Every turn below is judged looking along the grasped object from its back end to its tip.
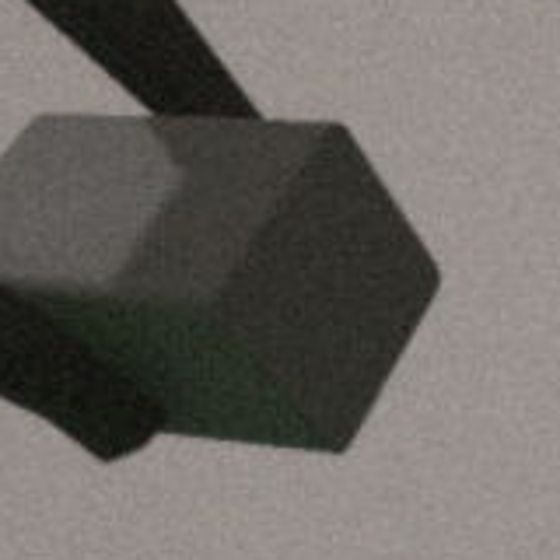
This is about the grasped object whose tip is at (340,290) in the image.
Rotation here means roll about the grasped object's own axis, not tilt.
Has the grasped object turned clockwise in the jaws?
Yes

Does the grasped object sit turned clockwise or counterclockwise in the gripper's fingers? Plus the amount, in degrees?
Clockwise, 5°
